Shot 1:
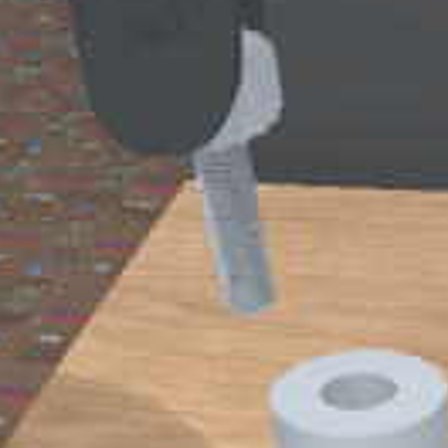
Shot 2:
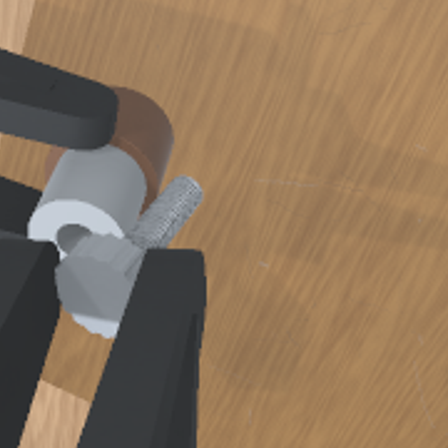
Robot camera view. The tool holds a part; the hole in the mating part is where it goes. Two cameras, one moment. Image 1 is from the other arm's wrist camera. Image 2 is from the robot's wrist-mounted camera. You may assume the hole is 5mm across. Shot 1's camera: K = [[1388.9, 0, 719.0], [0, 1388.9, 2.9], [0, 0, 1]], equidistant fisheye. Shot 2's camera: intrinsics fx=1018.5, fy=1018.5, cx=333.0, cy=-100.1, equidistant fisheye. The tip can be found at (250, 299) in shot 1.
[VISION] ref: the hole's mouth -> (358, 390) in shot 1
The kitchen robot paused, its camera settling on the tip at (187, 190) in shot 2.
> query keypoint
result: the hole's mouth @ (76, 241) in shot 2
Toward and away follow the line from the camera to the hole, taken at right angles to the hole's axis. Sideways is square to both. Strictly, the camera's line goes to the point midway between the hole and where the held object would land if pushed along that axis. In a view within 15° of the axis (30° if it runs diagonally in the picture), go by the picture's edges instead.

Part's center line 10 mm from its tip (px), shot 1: (227, 188)
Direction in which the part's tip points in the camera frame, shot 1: [-0.03, 0.88, 0.47]
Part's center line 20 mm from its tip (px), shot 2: (99, 297)
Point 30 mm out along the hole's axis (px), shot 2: (2, 432)
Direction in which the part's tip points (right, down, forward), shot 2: [0.29, -0.26, 0.92]
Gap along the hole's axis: 1 mm
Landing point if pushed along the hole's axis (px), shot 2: (188, 187)
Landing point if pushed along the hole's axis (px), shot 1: (251, 307)
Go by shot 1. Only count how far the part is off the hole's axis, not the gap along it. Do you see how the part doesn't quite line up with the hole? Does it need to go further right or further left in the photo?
It needs to go further right.
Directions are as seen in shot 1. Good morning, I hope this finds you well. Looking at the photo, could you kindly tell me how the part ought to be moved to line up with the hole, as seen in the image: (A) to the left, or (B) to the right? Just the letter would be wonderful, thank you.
B
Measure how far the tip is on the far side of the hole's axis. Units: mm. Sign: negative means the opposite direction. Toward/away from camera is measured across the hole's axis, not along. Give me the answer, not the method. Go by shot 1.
14
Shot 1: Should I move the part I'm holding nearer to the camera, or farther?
I should move it nearer.
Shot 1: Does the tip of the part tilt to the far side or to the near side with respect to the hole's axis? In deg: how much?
Far side, 14.8°
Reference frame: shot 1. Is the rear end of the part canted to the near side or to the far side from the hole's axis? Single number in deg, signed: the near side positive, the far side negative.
14.8
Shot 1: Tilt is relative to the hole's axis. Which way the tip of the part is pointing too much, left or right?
It points too much to the right.
